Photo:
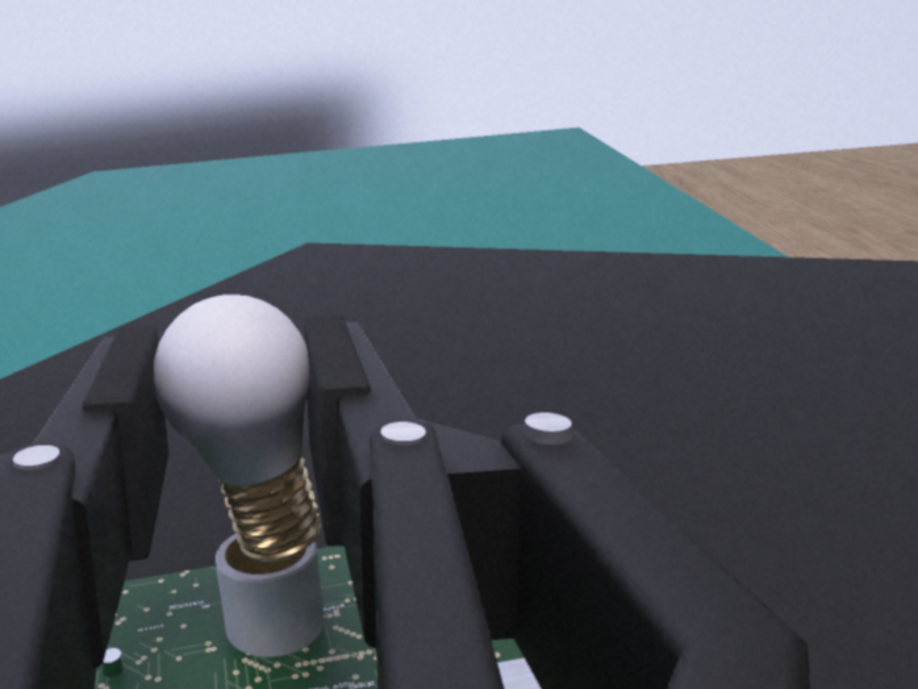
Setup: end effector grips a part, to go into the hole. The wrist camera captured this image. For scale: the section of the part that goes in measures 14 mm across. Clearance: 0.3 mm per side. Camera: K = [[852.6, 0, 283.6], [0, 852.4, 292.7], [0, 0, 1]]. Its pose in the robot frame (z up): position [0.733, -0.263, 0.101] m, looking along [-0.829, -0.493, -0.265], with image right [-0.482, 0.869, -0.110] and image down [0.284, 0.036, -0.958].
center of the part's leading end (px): [281, 537]
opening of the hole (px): [265, 550]
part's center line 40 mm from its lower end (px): [213, 308]
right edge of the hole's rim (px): [306, 544]
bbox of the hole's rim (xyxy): [224, 527, 307, 574]
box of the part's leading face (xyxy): [241, 513, 321, 562]
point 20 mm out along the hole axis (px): [252, 446]
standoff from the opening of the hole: 8.7 mm
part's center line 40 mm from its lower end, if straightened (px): [251, 300]
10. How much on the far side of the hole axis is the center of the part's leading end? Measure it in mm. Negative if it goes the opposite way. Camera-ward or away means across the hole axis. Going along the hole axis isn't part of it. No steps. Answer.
-11.0
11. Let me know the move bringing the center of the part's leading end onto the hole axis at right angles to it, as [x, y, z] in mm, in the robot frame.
[-7.5, -8.5, 0.0]
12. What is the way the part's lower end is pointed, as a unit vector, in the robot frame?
[-0.08, 0.12, -0.99]
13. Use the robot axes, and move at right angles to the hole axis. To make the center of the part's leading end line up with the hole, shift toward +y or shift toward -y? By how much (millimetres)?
-y, 8.5 mm
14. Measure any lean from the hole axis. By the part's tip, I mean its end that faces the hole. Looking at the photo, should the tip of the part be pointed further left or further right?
It should be pointed further left.
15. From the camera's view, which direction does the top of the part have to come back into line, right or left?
Right
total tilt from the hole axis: 8°
